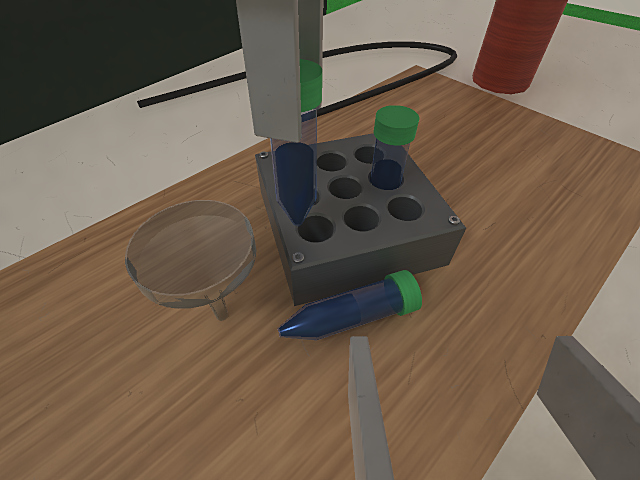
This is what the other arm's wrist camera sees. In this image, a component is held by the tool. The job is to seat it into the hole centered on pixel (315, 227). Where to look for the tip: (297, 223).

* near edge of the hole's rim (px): (316, 240)
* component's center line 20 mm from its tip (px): (296, 193)
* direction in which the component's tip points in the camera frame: [-0.01, 0.68, 0.73]
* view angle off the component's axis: 46 degrees
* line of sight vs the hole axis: 43 degrees
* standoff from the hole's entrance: 10 mm
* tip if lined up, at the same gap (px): (315, 214)
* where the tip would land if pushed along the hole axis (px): (298, 235)

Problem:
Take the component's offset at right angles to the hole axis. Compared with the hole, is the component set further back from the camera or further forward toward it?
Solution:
Further forward

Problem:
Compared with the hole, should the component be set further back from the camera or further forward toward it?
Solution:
Further back

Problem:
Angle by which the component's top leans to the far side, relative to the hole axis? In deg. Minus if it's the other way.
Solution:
3

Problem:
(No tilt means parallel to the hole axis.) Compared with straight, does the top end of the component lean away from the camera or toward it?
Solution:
away

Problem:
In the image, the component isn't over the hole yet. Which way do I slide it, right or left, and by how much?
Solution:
Right, 10 mm

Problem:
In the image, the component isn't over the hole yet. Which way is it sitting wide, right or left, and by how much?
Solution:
Left, 10 mm

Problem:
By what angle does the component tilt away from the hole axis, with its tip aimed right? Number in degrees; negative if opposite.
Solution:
-1
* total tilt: 3 degrees
